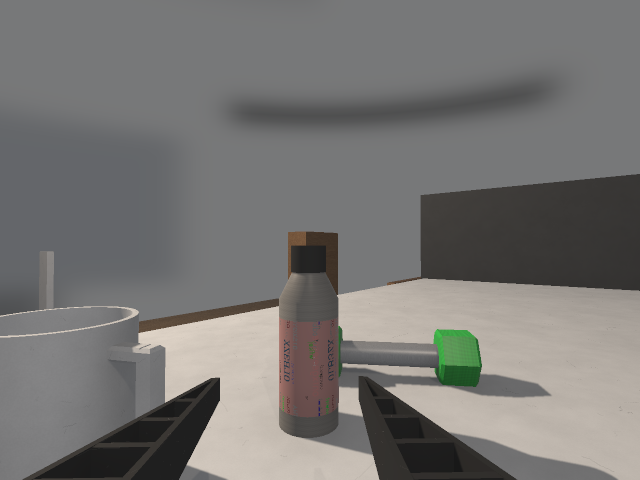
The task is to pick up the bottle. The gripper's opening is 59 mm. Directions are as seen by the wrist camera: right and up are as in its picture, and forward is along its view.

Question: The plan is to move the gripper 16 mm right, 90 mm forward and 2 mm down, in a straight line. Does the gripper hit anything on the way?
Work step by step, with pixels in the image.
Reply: Path of the gripper's tip: [289, 388] to [324, 334]
Height above the table: 79 mm to 79 mm
Nothing is in the way.
Answer: No

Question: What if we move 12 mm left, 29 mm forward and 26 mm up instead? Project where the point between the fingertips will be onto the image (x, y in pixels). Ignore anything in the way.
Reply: [270, 313]

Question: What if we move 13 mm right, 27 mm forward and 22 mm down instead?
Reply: [319, 408]

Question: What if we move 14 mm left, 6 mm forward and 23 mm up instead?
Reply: [258, 329]
